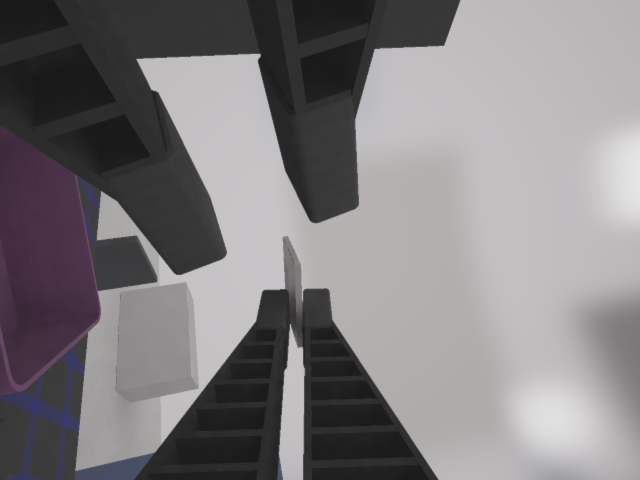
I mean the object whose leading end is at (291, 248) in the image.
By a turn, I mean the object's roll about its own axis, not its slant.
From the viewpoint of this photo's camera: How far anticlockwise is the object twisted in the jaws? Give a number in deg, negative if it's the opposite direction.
12
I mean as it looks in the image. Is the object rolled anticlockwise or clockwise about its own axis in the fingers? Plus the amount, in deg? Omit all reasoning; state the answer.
12° anticlockwise
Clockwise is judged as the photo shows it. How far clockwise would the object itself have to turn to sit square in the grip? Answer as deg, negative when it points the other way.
12
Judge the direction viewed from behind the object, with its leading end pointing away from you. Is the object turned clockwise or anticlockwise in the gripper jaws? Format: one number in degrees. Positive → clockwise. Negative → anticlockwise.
12
